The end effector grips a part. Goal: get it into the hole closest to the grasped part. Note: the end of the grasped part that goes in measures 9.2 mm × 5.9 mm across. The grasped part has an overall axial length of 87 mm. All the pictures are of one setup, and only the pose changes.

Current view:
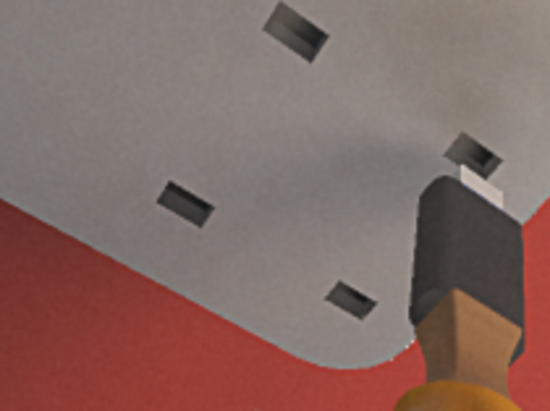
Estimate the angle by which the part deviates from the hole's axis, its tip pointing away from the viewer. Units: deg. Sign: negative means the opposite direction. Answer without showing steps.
0

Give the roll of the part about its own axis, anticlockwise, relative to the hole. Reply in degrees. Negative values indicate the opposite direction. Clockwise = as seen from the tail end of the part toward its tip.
0

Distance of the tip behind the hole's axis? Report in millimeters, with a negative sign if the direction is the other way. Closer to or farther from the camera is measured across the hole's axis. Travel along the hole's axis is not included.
0
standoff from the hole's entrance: 10 mm

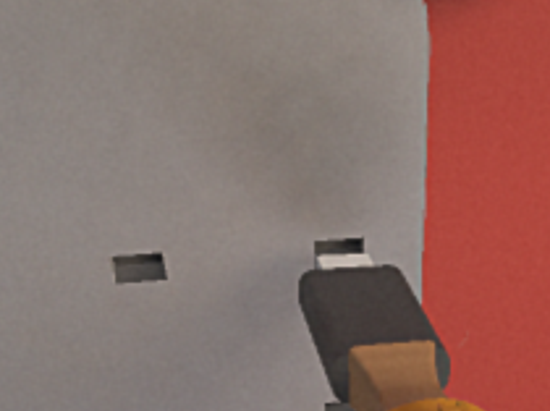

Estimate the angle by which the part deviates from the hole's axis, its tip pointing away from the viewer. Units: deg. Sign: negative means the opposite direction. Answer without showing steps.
10

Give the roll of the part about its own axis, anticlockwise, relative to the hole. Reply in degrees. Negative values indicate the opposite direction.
-4

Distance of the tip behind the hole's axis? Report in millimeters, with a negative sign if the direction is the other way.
-4
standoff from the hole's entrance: 10 mm

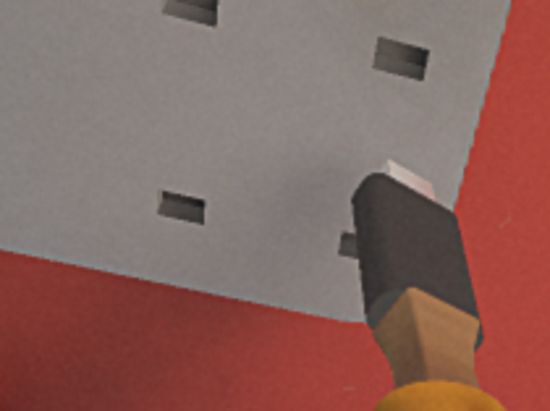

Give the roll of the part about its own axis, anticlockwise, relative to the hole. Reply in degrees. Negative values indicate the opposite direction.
-23

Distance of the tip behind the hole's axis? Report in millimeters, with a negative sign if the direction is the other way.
11
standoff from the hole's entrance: 21 mm

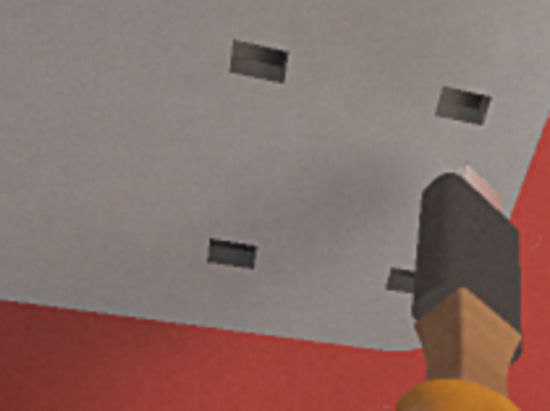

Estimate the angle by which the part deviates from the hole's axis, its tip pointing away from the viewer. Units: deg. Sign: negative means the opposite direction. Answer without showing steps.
4

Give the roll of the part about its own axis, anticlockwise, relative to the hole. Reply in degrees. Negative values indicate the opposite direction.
-30

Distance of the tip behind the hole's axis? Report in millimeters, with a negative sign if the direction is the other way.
4
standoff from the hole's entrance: 19 mm

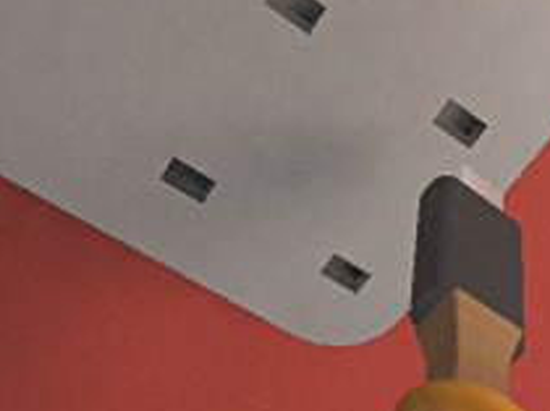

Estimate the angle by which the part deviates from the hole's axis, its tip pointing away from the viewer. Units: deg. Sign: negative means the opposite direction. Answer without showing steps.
-5

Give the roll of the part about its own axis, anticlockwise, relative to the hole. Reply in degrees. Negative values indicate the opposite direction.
-2

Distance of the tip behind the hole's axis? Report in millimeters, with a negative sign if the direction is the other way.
-1
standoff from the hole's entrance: 28 mm

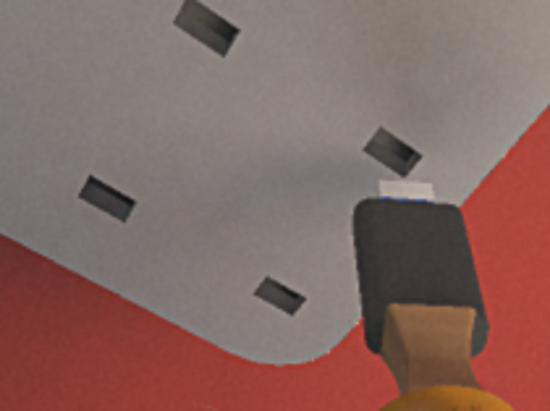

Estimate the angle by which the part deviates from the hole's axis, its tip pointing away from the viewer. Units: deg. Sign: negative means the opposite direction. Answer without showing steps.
3

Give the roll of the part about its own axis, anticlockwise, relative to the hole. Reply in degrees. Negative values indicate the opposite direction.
28

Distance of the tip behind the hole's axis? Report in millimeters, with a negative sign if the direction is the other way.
1
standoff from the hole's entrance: 11 mm

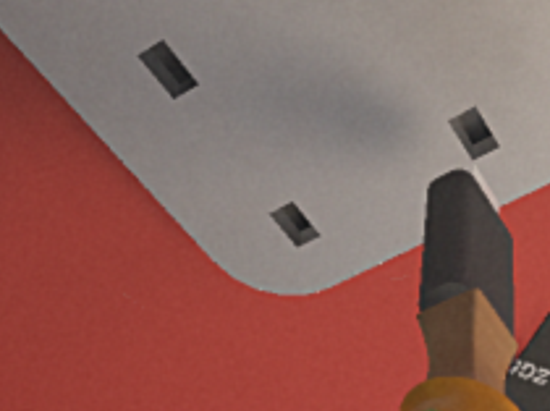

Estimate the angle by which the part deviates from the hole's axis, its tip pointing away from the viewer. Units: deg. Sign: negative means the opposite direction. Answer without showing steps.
0

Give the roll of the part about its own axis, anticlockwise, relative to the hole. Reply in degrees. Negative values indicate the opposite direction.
0

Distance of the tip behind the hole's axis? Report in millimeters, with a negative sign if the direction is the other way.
0
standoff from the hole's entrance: 18 mm
